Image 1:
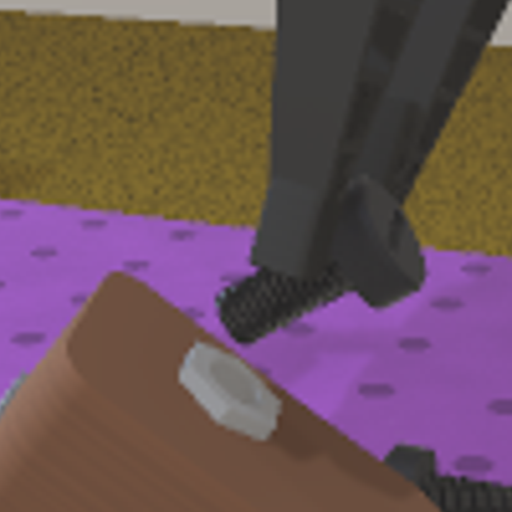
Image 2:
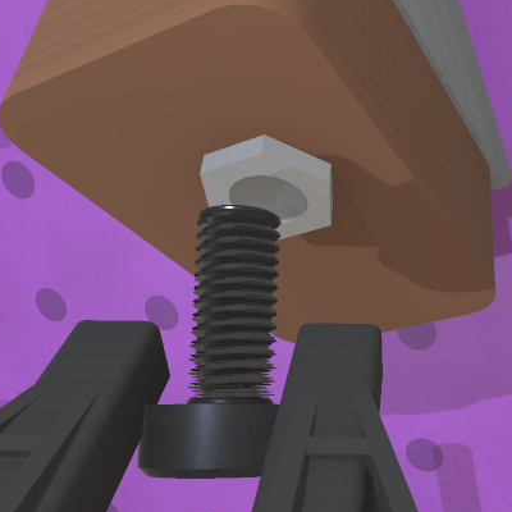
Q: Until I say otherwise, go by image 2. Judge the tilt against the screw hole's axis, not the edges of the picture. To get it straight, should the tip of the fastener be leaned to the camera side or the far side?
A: Lean it 19° to the far side.
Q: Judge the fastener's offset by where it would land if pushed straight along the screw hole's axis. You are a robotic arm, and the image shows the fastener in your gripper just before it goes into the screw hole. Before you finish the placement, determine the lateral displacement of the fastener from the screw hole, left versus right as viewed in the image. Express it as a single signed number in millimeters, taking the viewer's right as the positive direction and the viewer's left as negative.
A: -3.8 mm
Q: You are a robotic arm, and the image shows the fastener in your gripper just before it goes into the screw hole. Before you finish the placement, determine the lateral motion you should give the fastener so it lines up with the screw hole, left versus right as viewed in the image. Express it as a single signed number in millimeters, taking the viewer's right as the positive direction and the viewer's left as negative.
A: +3.8 mm
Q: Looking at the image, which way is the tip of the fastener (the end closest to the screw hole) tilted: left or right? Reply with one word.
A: left
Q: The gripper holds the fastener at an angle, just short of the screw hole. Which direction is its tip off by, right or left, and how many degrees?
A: Left, 7 degrees
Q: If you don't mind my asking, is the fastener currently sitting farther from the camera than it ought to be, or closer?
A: closer
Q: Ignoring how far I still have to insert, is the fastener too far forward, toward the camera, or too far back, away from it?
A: It's too far forward.
